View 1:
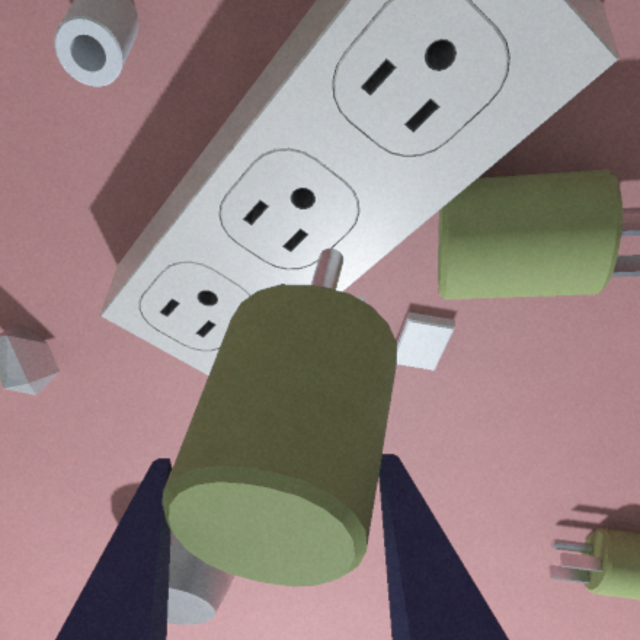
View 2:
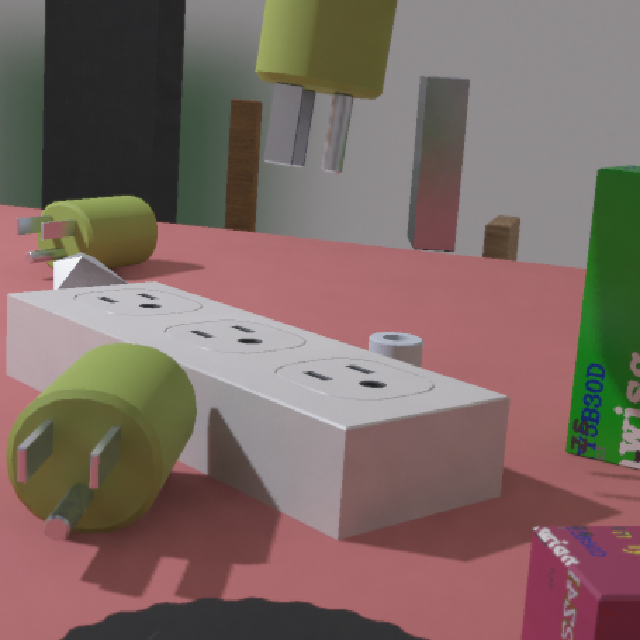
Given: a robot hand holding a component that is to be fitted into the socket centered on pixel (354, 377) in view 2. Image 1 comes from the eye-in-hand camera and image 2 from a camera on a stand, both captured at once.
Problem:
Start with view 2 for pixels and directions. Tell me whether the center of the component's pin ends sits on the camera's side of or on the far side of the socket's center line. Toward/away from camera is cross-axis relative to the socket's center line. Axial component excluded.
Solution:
Far side
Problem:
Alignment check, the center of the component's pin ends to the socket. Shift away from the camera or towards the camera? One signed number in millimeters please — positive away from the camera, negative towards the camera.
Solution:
-17.1
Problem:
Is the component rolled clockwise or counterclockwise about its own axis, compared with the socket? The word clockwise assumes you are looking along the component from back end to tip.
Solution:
Counterclockwise
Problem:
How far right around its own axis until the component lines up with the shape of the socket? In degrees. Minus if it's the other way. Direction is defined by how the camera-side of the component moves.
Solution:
-37
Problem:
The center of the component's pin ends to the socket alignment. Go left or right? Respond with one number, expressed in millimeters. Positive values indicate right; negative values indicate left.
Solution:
14.1
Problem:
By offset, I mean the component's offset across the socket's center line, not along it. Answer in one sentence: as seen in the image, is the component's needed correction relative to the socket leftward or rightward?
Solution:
Its needed correction is rightward.
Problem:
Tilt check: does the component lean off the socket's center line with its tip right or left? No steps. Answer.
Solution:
Left
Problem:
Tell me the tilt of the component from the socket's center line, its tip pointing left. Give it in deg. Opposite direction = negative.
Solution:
5
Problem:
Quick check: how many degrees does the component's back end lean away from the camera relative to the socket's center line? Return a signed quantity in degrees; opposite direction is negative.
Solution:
5
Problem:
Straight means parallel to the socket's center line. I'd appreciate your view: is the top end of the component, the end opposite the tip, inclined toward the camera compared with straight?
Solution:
No
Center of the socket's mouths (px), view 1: [418, 78]
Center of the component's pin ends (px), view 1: [329, 283]
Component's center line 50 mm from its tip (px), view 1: [273, 489]
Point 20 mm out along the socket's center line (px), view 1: [418, 133]
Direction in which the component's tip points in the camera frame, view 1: [0.22, -0.76, 0.60]
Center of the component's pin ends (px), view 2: [305, 168]
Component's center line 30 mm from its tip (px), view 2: [327, 34]
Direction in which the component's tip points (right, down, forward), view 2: [-0.16, 0.98, 0.13]
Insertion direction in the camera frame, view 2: [-0.07, 0.97, 0.22]
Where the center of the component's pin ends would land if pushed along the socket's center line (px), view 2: [294, 355]
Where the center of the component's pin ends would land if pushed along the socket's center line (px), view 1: [343, 151]
